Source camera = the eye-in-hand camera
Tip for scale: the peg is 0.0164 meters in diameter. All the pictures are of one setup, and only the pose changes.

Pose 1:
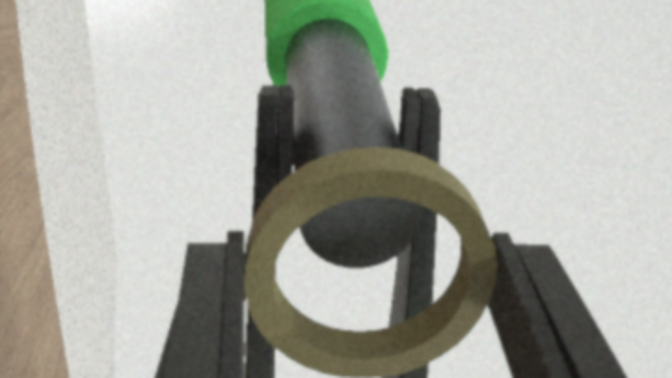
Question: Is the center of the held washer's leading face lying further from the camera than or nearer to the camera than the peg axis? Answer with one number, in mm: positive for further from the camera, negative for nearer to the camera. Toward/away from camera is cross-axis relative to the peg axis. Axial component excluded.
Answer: 0.0

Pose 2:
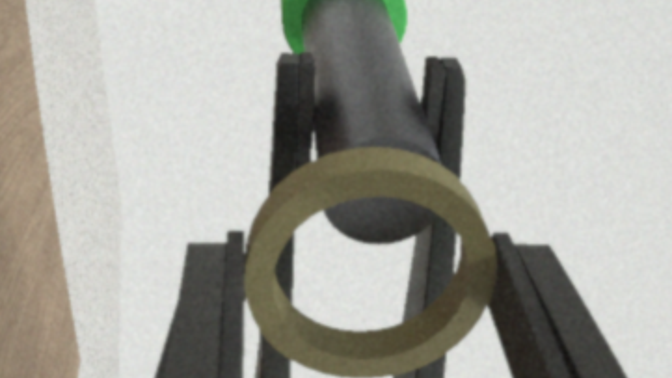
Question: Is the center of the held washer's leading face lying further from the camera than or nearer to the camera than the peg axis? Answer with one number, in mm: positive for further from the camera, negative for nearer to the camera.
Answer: 3.4

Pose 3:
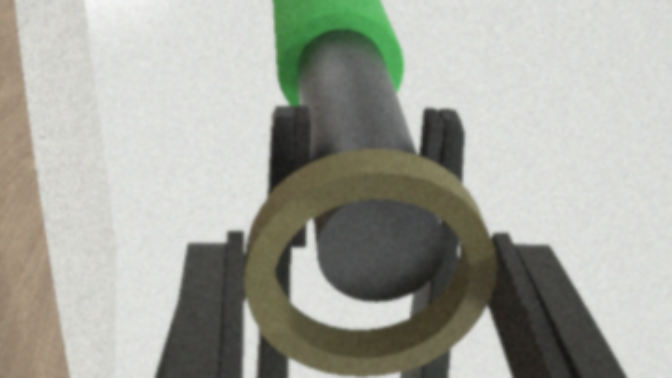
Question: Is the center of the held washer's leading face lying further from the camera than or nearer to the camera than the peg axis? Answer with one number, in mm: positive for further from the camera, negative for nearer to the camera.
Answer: -0.7
